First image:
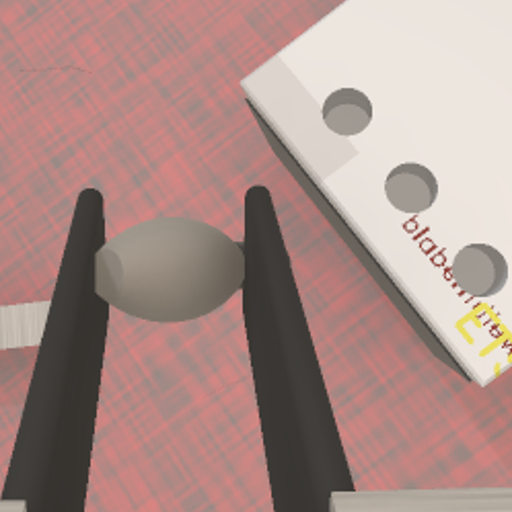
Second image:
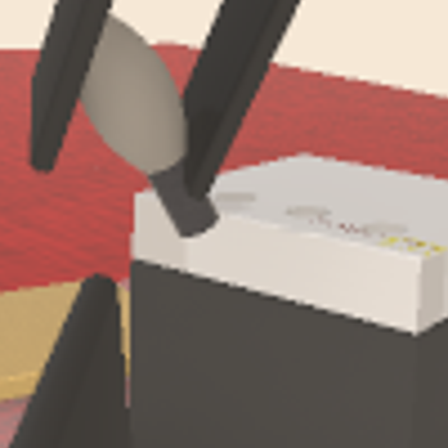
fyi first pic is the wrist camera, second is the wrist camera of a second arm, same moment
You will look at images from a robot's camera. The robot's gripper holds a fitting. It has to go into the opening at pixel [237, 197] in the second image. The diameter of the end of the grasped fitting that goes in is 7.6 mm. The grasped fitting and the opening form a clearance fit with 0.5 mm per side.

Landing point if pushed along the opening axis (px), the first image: [273, 264]
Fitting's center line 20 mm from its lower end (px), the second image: [145, 125]
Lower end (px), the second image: [199, 225]
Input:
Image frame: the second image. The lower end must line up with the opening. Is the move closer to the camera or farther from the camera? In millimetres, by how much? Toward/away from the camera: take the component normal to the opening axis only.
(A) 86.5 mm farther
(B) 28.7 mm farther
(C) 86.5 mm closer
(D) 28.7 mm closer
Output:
B
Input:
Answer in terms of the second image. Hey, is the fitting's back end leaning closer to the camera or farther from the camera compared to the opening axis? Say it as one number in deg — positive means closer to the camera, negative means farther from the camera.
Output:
11
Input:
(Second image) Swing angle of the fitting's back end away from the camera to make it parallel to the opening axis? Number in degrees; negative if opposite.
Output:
11
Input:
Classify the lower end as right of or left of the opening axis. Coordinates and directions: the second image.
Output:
Left
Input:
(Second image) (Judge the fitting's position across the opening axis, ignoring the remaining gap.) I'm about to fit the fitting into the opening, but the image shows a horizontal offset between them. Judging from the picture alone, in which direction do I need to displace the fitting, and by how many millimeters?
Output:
Right, 6.8 mm.
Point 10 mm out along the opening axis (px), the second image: [238, 146]
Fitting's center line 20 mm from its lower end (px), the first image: [198, 267]
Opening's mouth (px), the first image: [347, 111]
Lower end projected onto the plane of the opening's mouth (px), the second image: [198, 236]
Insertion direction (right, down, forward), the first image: [0.19, 0.21, 0.96]
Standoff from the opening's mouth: 1.9 mm
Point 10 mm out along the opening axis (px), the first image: [347, 97]
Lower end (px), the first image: [272, 263]
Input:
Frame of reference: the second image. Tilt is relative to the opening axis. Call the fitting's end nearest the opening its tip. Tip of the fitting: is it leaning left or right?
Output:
Right.
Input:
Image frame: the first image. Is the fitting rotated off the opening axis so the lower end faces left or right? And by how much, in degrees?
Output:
28 degrees right
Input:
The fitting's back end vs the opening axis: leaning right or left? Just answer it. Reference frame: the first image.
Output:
Left
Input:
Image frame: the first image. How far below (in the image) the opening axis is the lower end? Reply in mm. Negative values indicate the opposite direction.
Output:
26.2
